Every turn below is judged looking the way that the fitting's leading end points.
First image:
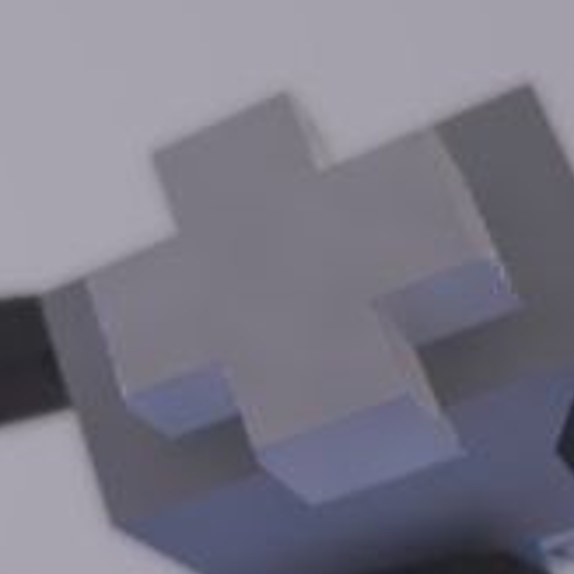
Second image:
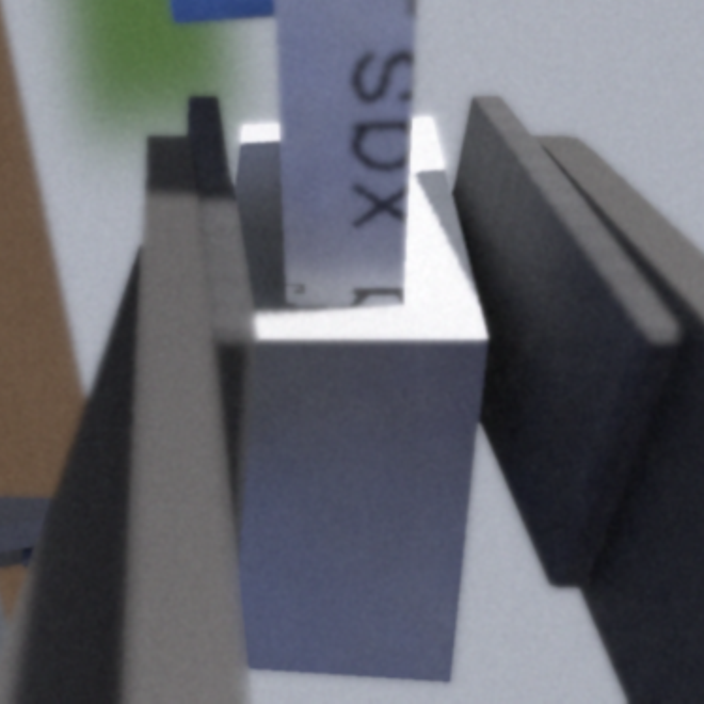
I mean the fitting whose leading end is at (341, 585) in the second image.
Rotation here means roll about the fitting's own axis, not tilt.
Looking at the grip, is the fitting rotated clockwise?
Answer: Yes
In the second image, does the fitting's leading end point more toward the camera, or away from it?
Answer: Away
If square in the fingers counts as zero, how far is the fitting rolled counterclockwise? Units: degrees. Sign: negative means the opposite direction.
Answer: -8
